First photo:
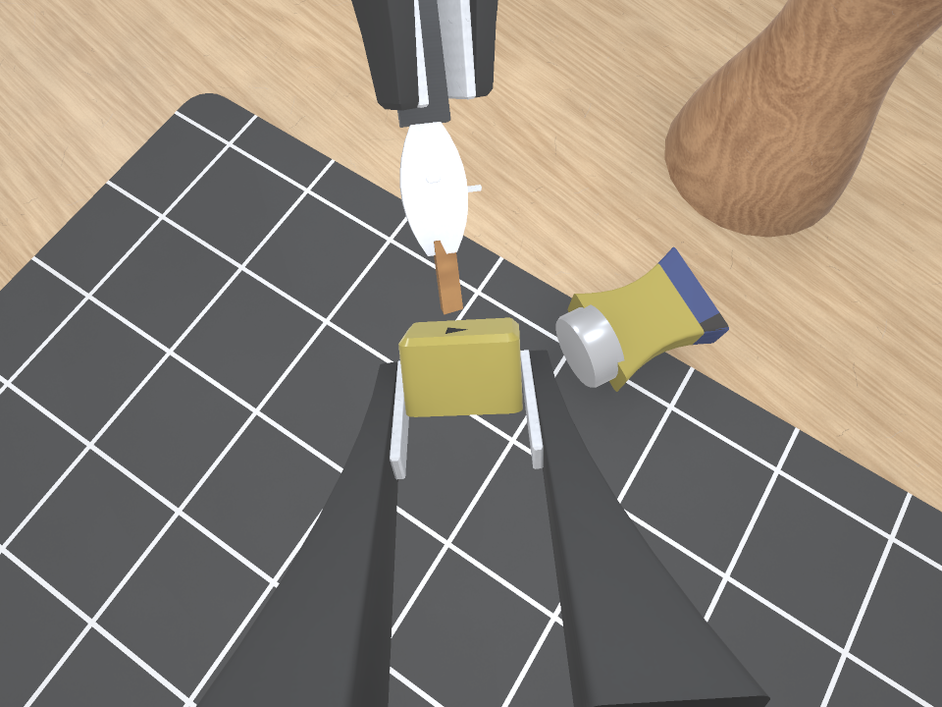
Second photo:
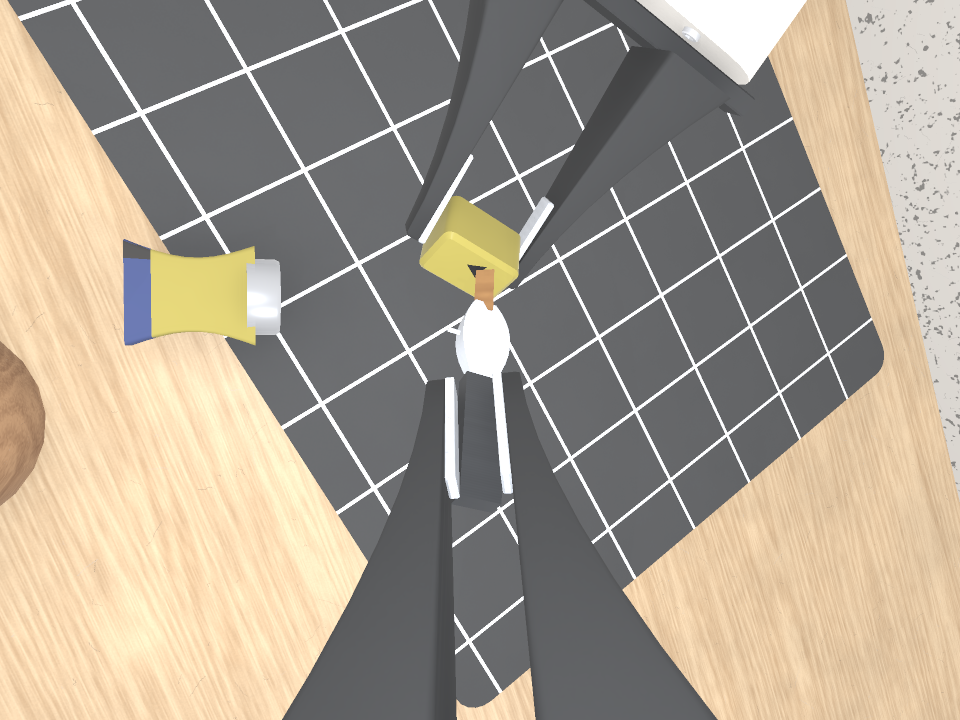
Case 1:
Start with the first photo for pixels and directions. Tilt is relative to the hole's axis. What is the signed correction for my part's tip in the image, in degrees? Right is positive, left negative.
-3°
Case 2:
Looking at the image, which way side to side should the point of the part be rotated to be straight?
Left
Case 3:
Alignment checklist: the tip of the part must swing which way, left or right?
left
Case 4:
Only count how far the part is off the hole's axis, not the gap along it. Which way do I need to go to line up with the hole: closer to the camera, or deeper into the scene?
Deeper into the scene.
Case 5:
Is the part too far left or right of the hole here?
left
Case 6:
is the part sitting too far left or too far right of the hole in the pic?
too far left
